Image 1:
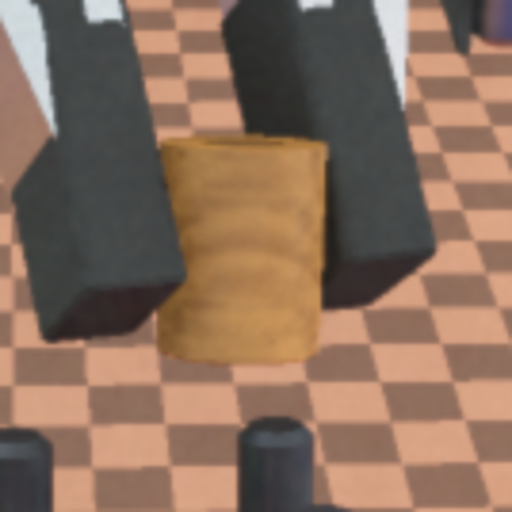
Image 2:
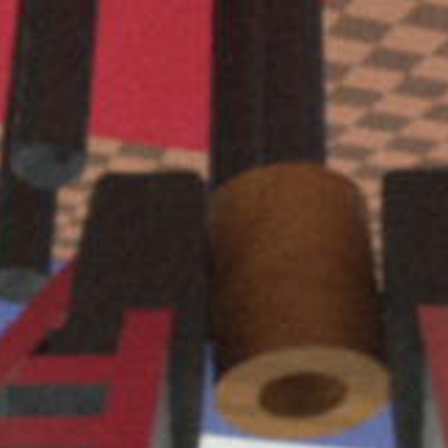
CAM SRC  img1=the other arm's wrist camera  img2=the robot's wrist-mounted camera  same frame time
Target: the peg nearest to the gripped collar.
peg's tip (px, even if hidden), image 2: x=293, y=207
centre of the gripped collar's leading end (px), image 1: x=237, y=351
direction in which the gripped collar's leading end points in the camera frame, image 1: [-0.02, 0.97, 0.23]
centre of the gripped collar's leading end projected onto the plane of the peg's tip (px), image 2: x=286, y=166
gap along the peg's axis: 5.3 mm
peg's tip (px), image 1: x=275, y=424
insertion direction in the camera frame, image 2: [-0.02, -0.82, 0.57]
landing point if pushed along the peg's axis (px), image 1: x=237, y=403

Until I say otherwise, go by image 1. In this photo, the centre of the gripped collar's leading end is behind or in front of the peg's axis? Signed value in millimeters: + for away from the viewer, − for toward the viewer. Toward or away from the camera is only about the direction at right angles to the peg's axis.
6.6
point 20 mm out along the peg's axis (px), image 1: x=278, y=217
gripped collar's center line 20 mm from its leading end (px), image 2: x=302, y=394
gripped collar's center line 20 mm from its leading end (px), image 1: x=242, y=144
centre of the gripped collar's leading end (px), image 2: x=286, y=212

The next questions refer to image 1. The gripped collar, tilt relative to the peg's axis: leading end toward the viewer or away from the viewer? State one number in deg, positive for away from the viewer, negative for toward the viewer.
-6.0

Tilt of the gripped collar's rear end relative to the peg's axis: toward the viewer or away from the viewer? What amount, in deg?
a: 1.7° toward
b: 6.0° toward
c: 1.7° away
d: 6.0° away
d

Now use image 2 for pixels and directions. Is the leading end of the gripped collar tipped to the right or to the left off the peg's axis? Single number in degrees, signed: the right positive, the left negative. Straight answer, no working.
-3.5

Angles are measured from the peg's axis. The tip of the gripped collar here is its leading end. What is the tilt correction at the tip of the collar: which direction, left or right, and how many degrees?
Right, 3.5°
